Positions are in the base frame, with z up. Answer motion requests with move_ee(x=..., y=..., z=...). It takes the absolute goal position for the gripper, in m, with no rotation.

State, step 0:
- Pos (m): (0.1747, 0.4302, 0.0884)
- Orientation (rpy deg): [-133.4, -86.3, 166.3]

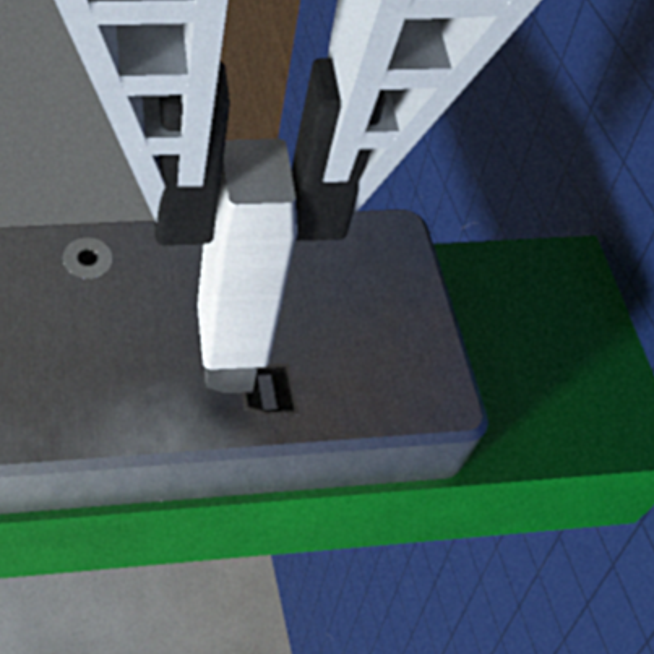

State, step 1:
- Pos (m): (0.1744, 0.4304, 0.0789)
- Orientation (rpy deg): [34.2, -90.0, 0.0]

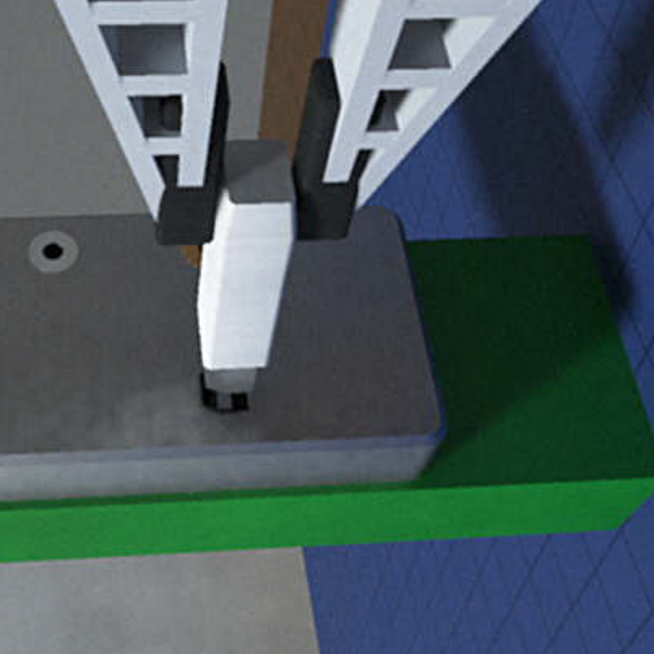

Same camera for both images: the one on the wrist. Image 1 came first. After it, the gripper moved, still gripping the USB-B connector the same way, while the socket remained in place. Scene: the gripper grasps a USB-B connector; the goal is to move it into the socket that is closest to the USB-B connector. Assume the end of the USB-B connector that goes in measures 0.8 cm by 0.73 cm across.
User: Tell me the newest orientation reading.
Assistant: [34.2, -90.0, 0.0]

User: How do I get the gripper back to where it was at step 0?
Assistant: move_ee(x=0.1747, y=0.4302, z=0.0884)

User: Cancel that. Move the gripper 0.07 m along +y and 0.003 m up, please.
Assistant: move_ee(x=0.1744, y=0.5004, z=0.0819)
